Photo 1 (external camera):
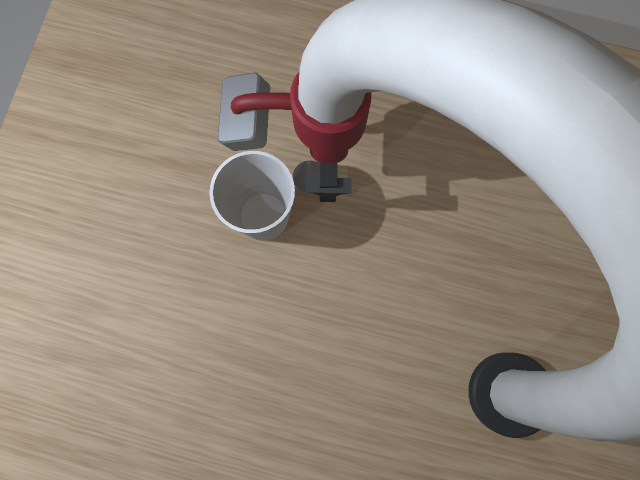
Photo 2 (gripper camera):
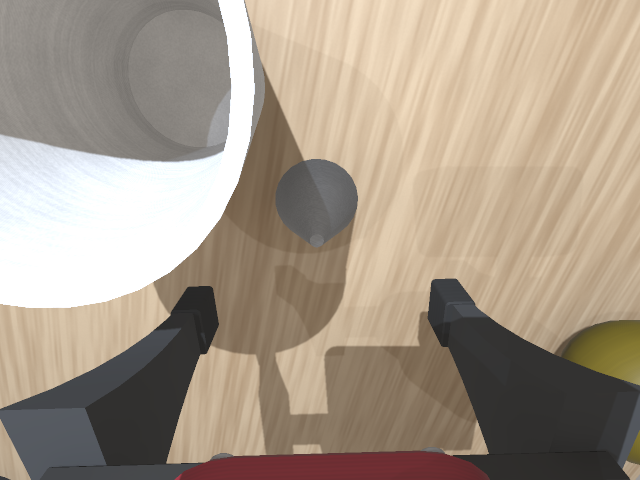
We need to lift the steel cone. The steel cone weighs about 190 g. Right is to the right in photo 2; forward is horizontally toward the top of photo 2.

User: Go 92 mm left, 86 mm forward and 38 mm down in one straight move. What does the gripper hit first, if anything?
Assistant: The cup
